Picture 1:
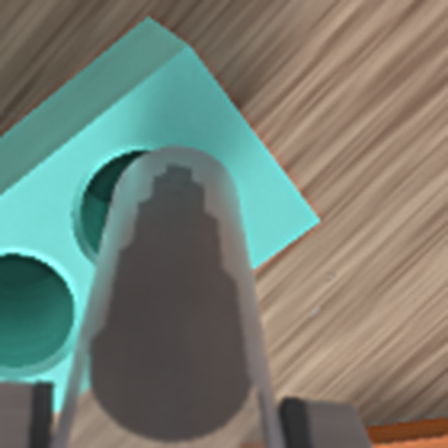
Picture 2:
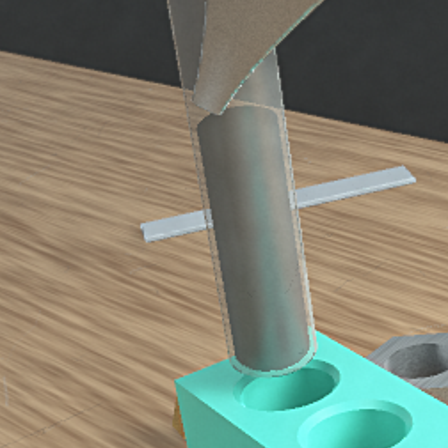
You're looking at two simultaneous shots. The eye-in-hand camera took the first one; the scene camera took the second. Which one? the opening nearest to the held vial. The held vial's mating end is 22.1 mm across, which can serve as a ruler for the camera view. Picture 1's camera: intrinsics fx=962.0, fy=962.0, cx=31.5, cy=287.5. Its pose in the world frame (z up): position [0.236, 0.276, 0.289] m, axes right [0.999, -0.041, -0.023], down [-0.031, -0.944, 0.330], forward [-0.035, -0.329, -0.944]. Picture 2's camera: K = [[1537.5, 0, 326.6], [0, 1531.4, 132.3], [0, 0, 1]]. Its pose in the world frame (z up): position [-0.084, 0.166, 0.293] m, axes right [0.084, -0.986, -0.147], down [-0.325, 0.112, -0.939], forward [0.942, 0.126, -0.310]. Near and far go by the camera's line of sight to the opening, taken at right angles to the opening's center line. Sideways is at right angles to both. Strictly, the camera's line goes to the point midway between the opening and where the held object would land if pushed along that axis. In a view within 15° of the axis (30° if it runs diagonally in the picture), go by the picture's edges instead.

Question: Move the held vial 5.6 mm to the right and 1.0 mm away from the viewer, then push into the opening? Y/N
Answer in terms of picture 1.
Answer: No. That move goes the wrong way. Swing the held vial's tail end 7.6 degrees to the right, pivoting on its tip. Move the held vial 5.6 mm to the left and 1.0 mm away from the viewer. Then push it straight in.

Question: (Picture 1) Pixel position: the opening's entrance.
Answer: [144, 215]

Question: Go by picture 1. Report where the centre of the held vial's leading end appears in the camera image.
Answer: [175, 206]

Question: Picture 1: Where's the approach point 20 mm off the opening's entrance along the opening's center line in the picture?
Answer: [155, 246]

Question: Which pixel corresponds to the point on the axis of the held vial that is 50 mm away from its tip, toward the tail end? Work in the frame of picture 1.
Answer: [171, 321]

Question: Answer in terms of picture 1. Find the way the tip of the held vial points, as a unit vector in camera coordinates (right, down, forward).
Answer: [0.15, -0.37, 0.92]

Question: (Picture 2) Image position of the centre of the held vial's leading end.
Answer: [273, 354]

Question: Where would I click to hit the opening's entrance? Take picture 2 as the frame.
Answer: [286, 384]

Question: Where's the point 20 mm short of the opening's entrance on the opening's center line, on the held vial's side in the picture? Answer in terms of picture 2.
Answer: [274, 310]

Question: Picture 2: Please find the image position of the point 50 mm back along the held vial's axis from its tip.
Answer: [245, 176]

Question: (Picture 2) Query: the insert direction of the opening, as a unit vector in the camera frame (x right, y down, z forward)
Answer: [0.15, 0.94, 0.31]

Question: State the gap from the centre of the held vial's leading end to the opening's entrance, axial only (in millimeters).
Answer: 6.0 mm

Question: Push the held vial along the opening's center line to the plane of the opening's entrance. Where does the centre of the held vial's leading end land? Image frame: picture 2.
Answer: [277, 375]

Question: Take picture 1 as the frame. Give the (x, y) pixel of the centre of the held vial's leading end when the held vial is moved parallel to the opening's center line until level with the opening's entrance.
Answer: [171, 198]

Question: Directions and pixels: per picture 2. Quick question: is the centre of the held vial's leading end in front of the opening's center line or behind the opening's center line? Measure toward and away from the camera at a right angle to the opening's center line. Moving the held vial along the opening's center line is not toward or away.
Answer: Behind

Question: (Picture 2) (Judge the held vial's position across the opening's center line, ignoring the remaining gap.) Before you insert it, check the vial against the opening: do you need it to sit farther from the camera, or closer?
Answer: Closer
